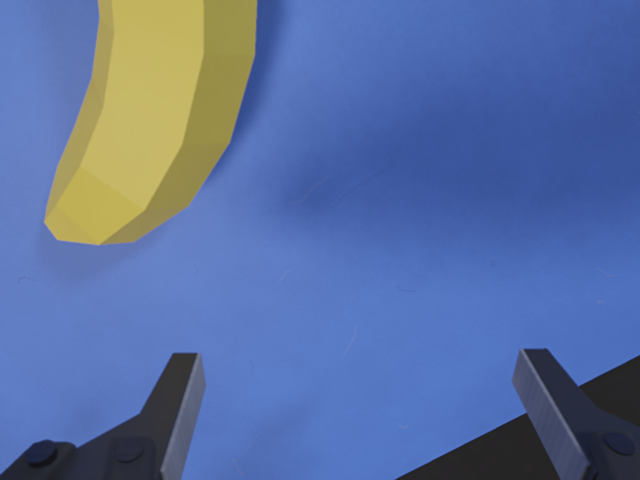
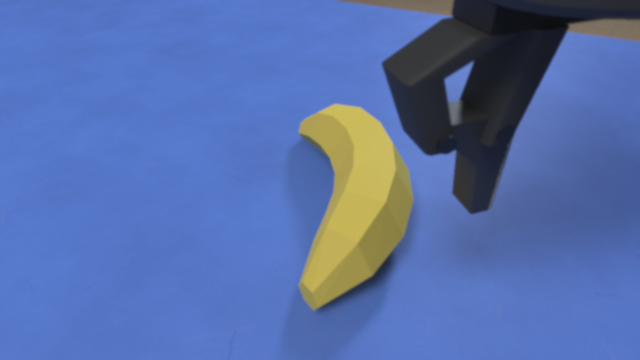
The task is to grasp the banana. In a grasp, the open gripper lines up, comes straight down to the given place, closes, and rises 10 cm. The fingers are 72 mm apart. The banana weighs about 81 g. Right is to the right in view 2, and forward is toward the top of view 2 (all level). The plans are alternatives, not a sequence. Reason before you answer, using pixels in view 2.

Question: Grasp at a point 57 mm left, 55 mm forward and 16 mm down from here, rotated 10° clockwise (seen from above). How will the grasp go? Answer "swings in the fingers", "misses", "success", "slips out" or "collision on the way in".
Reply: Open fingertips: (296, 139) and (453, 127)
Their height above the table: 36 mm
Way in: clear.
Between the pads: nothing. They close 5 mm short of it.
Answer: misses

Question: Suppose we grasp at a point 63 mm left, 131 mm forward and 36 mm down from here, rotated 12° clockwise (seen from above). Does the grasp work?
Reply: Open fingertips: (294, 102) and (407, 95)
Their height above the table: 16 mm
Way in: clear.
Between the pads: nothing. They close 11 mm to the side of it.
Answer: No

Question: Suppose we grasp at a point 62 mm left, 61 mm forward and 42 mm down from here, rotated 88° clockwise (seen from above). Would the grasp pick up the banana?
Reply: Open fingertips: (338, 137) and (394, 218)
Their height above the table: 9 mm
Way in: a finger hits the banana at (391, 182).
Answer: No.

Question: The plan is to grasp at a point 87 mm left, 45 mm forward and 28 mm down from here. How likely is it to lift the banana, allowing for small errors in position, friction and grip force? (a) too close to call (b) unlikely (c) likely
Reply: Open fingertips: (231, 186) and (385, 155)
Their height above the table: 23 mm
Way in: a finger hits the banana at (389, 143).
Answer: b
